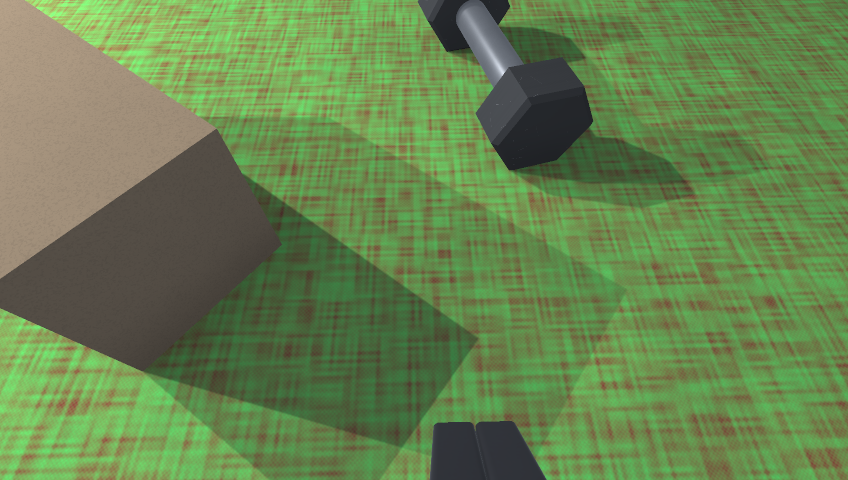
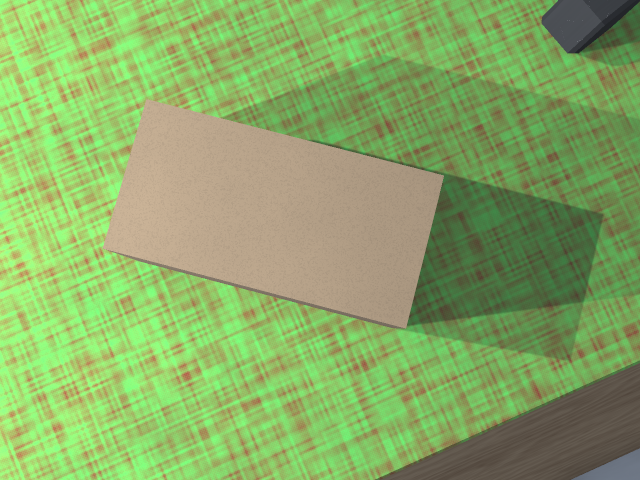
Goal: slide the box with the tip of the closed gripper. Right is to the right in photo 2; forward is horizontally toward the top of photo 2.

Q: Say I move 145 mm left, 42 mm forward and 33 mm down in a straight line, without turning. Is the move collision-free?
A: No.
